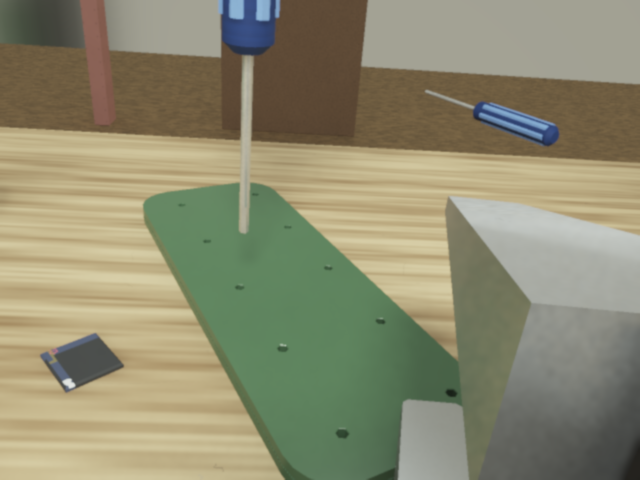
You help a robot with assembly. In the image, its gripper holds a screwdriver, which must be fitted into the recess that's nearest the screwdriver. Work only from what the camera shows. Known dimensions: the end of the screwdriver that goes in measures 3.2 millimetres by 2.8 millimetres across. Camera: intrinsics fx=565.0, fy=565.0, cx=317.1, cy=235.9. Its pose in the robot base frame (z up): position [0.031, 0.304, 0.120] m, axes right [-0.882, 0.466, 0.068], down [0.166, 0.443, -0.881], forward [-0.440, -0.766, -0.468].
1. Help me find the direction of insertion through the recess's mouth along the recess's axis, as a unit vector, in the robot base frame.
[0.00, 0.00, -1.00]

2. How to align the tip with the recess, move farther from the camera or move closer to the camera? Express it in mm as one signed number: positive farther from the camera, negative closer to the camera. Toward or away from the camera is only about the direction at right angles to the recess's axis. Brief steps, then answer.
Tip at (243, 231), recess at (239, 287)
Gap along the axis ≈ 23.7 mm
Pushed straight in, it lands at (243, 290)
Its miss has a component of 3.5 px closer to the camera
Scale that way ≈ 1.55 px/mm
Offset = 3.5 / 1.55 = 2.3 mm
Answer: 2.3

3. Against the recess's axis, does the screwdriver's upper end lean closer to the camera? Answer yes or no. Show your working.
Tip at (243, 231)
50 mm back along its center line: (247, 83)
If it were straight, that would be at (245, 81)
The difference has a component of 2.0 px closer to the camera
At about 0.81 px/mm, that's 2.0 / 0.81 = 2.5 mm
Its upper end leans asin(2.5 / 50) = 3° that way, so its tip points farther from the camera
Answer: Yes

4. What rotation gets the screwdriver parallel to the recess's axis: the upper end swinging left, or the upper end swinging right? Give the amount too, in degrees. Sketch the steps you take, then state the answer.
Tip at (243, 231)
50 mm back along its center line: (247, 83)
If it were straight, that would be at (245, 81)
The difference has a component of 2.2 px right
At about 3.45 px/mm, that's 2.2 / 3.45 = 0.6 mm
Its upper end leans asin(0.6 / 50) = 1° that way, so its tip points left
Answer: 1 degree left

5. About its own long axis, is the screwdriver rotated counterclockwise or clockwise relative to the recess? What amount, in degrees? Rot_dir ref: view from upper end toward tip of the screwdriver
Hard to tell from this view: somewhere between 27 degrees clockwise and 21 degrees counterclockwise. I'd look again from closer, or from another side.

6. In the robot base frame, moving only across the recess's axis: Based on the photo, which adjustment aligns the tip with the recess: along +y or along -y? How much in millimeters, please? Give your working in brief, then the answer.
Move right ≈ -1.3 mm, along [-0.93, 0.36, 0.00]
Move farther from the camera ≈ 2.3 mm, along [-0.36, -0.93, 0.00]
y: -1.3 × 0.36 + 2.3 × -0.93 = -2.6 mm
Answer: 2.6 mm -y

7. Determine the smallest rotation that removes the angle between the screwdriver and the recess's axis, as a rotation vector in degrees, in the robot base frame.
[3, 0, 0]

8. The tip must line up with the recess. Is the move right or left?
Left

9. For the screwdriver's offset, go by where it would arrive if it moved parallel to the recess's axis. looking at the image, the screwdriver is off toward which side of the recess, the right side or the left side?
the right side

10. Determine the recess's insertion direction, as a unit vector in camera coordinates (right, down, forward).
[-0.07, 0.88, 0.47]

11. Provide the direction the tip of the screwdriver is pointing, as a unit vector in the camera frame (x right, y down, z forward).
[-0.09, 0.86, 0.51]
